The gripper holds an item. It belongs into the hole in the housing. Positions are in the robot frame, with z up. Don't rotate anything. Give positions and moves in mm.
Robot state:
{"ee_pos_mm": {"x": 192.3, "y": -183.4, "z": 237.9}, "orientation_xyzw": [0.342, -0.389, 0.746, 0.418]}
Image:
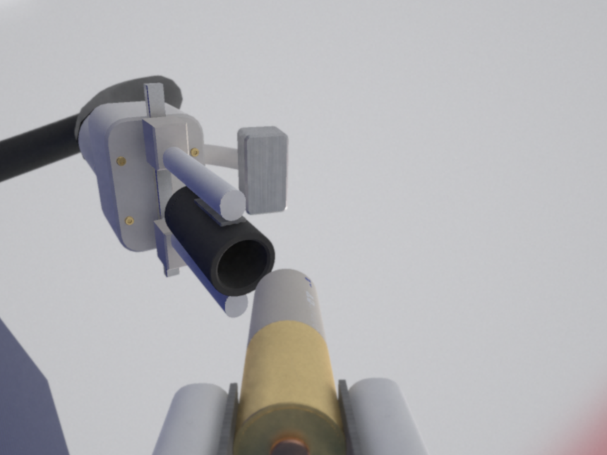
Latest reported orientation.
[0.342, -0.389, 0.746, 0.418]
